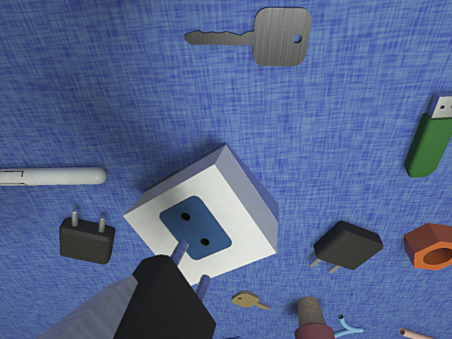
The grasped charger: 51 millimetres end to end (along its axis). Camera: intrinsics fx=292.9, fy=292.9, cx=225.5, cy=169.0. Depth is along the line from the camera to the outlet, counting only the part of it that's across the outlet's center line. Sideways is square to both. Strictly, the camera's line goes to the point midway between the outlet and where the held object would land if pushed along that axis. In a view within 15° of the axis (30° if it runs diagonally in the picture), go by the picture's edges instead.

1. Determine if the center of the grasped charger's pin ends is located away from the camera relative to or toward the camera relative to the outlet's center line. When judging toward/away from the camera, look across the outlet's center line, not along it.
toward
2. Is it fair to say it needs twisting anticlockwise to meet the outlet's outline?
Yes
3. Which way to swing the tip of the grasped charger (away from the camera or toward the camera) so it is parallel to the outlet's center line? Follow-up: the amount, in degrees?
3° away
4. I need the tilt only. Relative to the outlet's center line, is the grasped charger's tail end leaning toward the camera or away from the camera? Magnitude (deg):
3° away
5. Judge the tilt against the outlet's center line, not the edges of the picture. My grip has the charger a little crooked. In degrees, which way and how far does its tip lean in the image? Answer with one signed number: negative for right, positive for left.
-2°
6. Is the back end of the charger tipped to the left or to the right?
left
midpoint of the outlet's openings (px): (195,229)
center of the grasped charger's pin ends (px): (195,260)
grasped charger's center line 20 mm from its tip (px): (176,300)
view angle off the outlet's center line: 40°
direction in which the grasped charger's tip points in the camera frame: [0.24, -0.43, 0.87]
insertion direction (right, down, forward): [0.19, -0.41, 0.89]
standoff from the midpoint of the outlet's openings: 0.039 m
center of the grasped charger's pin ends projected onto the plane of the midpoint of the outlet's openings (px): (216,210)
